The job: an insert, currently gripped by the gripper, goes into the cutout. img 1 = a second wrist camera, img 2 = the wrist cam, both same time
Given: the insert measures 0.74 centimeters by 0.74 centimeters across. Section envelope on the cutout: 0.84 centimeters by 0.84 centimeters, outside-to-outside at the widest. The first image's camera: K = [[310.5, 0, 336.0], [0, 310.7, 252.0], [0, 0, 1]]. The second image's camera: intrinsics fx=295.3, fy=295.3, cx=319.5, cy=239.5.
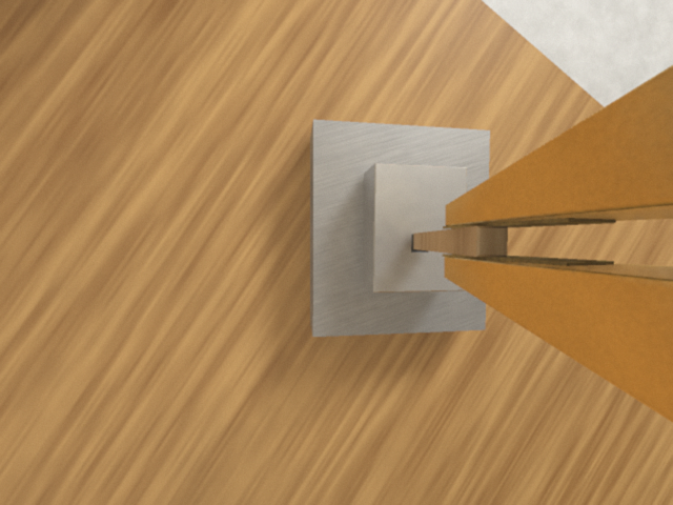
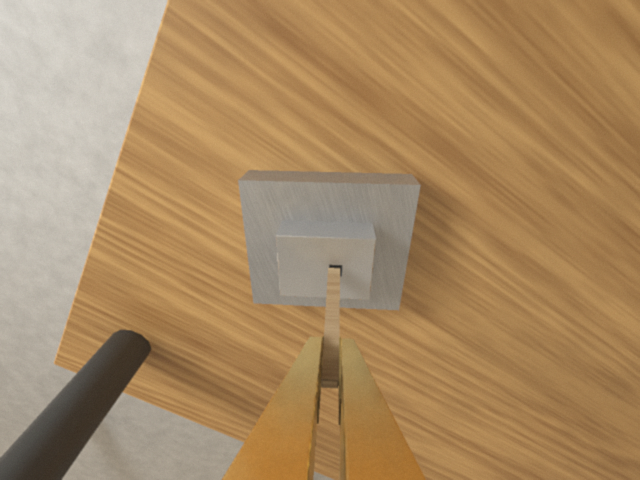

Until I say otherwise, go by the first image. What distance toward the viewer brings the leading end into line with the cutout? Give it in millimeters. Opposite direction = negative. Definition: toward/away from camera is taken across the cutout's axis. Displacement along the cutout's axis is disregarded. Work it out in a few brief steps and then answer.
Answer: The first image: leading end at (421, 241), cutout at (420, 243)
The second image: leading end at (333, 272), cutout at (335, 270)
Let g be the gap along the axis, d the offset away from the first image's camera, and s the offset downward in the first image
s ≈ -1.0 mm
In the first image it looks 0.7 mm out along the axis: 0.4 g + 0.92 d + 0.01 s = 0.7
In the second image it looks 0.9 mm out along the axis: 0.56 g - 0.83 d + 0.01 s = 0.9
Solving: g = 1.7 mm, d = 0.0 mm
Answer: 0.0
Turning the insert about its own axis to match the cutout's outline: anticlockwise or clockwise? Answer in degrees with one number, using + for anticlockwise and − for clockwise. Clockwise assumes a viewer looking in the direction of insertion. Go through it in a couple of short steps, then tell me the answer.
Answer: Across its leading end, its midline runs from (421, 248) to (421, 234)
Matched to the cutout, that would run from (421, 248) to (421, 234)
So it's rolled about 0°
Answer: 0
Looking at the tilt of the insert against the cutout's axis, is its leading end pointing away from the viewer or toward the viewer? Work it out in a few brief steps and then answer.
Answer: If it were straight, the insert would be seen about 24° from end-on
It's seen about 14° from end-on
Its rear end leans 24 - 14 = 10° toward the viewer, so its leading end points away from the viewer
Answer: away
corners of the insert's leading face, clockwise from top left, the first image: (414, 234), (428, 234), (428, 248), (414, 248)
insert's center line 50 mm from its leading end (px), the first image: (462, 241)
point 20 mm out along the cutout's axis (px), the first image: (440, 243)
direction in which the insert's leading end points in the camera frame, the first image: [0.03, -0.04, 1.00]
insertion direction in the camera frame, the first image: [-0.15, -0.04, 0.99]
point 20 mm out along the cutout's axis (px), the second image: (335, 290)
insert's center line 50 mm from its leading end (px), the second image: (331, 344)
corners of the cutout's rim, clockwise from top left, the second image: (329, 264), (342, 265), (342, 276), (328, 275)
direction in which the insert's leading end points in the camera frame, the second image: [0.06, -0.62, 0.79]
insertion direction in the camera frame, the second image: [0.06, -0.47, 0.88]
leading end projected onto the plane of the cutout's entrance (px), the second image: (334, 270)
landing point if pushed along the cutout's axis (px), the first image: (420, 241)
